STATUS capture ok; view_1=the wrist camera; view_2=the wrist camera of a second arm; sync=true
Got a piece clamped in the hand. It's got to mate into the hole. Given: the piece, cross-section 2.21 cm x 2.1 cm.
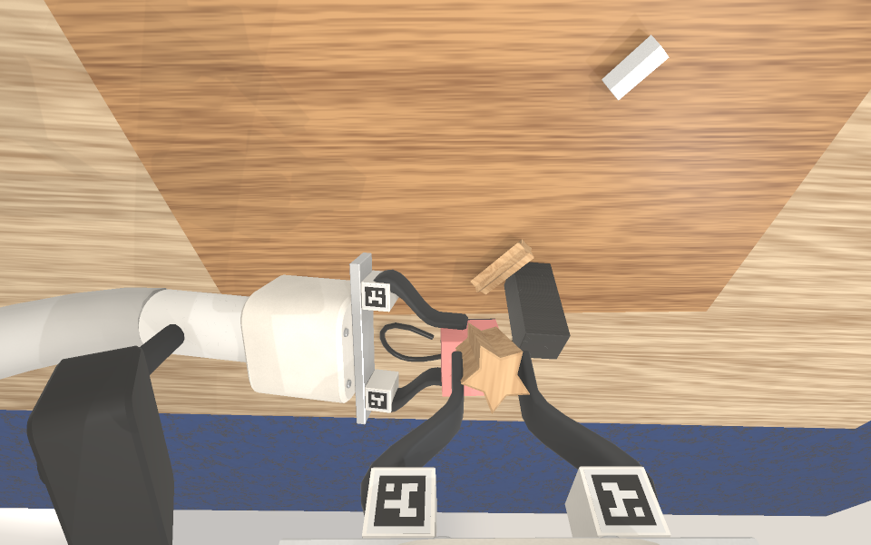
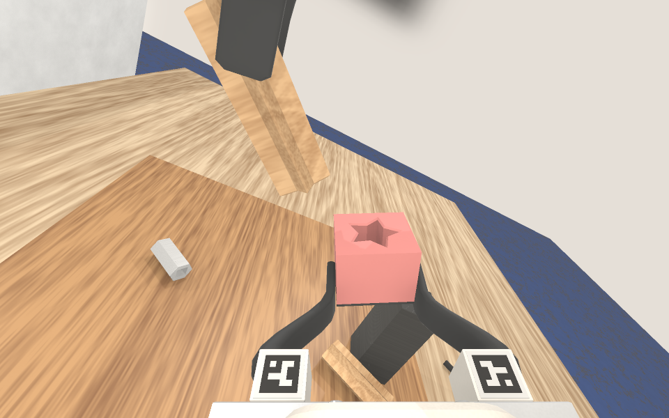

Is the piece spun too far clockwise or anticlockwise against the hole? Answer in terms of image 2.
clockwise
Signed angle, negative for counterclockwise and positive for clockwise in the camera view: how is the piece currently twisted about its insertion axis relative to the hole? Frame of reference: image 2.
9°
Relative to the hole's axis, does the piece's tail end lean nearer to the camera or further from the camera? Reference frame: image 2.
Nearer
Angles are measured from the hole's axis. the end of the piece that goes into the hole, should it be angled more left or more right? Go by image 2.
left
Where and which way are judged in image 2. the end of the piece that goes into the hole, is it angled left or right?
right
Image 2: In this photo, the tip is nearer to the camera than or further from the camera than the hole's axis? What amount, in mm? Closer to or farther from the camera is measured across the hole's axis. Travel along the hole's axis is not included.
0.7 mm nearer
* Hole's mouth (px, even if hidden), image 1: (472, 369)
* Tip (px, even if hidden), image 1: (479, 343)
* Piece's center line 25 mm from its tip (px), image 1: (484, 353)
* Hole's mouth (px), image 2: (373, 231)
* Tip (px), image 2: (304, 183)
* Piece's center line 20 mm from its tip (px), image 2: (284, 139)
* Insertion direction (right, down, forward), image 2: [0.01, 0.87, 0.49]
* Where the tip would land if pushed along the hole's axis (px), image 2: (308, 232)
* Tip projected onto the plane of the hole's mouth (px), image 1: (474, 321)
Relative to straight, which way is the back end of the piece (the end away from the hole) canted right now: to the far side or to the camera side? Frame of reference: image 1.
Camera side
